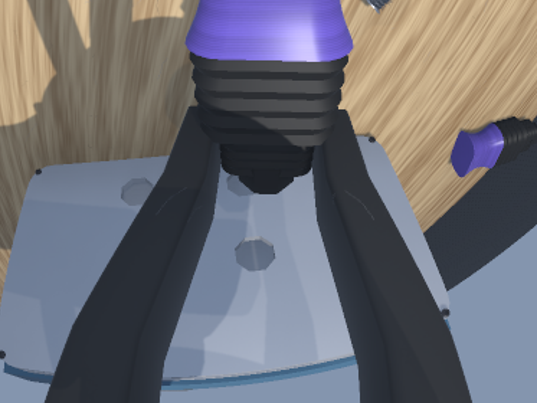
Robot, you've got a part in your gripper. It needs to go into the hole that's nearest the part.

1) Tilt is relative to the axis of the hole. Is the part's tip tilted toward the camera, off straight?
Yes.
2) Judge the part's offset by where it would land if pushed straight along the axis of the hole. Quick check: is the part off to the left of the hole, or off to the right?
It's off to the right.
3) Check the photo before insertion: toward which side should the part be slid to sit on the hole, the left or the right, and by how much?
The left, 4.3 mm
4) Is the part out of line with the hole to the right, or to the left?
right
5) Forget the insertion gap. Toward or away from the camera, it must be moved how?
Away from the camera
